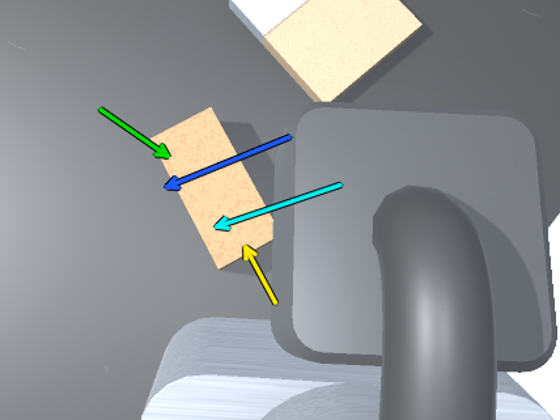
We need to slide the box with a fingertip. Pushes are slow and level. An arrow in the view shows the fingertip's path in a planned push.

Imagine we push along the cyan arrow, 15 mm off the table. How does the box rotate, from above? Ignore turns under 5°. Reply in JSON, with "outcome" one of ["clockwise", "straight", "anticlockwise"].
{"outcome": "clockwise"}
